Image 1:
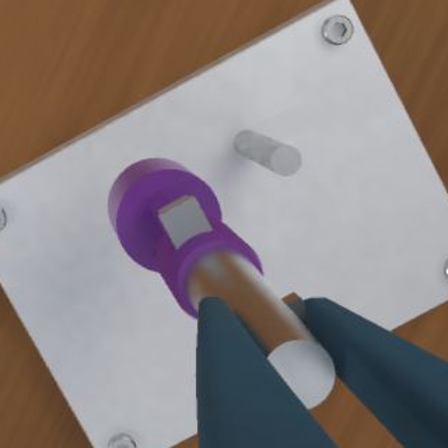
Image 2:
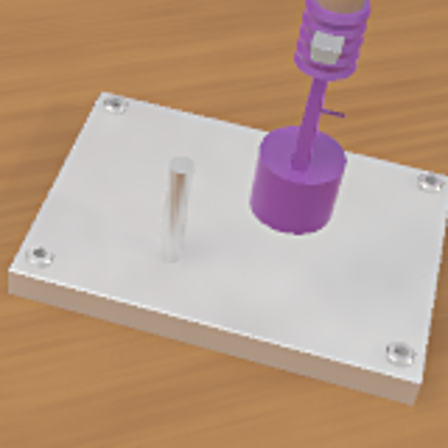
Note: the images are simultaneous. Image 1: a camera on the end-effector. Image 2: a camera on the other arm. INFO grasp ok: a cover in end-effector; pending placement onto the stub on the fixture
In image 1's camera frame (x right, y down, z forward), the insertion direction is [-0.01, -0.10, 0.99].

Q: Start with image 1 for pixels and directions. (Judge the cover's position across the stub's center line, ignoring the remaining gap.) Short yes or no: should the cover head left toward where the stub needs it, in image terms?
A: No
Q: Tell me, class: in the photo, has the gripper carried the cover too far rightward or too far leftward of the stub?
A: It has carried it too far leftward.
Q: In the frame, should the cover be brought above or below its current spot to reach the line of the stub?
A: Above
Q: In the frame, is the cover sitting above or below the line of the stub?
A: Below
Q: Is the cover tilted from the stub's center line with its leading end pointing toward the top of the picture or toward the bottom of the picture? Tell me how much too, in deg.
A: 0°
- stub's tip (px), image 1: x=286, y=160
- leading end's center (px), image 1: x=155, y=205
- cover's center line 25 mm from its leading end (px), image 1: x=182, y=237
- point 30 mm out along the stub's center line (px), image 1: x=350, y=189
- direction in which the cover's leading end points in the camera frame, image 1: [-0.01, -0.10, 0.99]
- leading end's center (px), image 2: x=290, y=205
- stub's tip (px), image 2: x=182, y=164
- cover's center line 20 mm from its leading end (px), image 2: x=308, y=130
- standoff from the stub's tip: 0 mm
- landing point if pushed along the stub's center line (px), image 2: x=290, y=206
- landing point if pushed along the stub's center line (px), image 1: x=155, y=205
